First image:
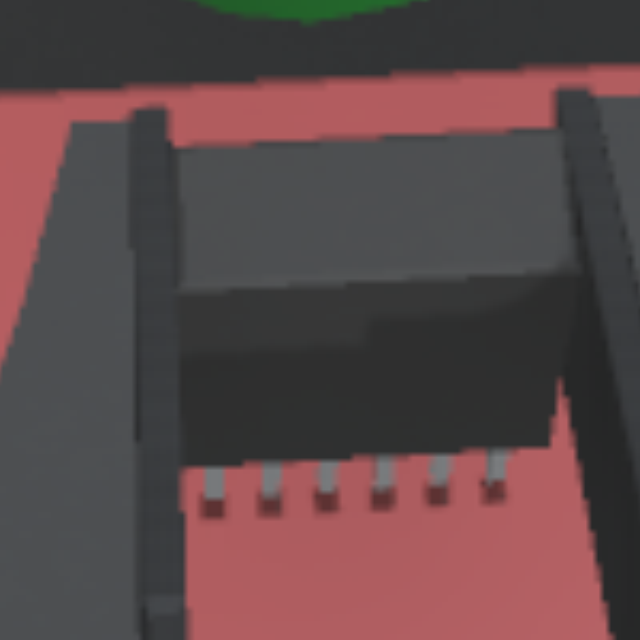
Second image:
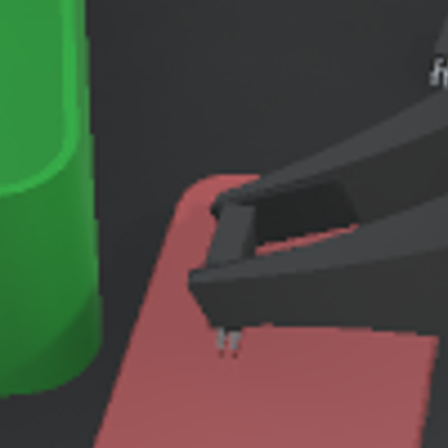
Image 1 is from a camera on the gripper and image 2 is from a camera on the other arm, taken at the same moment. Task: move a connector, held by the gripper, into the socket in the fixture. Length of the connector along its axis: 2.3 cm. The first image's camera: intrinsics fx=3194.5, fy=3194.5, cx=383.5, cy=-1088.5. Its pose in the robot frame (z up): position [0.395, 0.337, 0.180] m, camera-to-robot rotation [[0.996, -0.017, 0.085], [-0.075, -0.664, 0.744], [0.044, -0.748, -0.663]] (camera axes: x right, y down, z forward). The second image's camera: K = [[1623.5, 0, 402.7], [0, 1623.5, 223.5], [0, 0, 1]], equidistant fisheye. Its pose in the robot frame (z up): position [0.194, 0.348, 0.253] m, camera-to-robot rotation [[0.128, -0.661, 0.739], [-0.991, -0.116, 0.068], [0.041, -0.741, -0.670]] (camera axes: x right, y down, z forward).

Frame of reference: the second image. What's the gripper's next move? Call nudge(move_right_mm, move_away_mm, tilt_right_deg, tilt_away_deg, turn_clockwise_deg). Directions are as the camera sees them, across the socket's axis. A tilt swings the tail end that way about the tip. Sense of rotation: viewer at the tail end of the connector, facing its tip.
nudge(0.1, 0.0, 0, 0, 0)
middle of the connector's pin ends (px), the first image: [353, 452]
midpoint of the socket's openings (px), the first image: [352, 469]
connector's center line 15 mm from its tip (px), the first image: [366, 300]
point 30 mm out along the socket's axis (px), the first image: [380, 146]
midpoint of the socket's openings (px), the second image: [235, 329]
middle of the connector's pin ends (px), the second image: [234, 324]
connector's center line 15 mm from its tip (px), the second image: [231, 267]
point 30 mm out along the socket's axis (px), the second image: [230, 212]
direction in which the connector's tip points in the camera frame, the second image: [-0.04, 0.74, 0.67]
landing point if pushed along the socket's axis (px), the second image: [234, 329]
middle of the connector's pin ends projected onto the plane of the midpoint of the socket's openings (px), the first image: [351, 466]
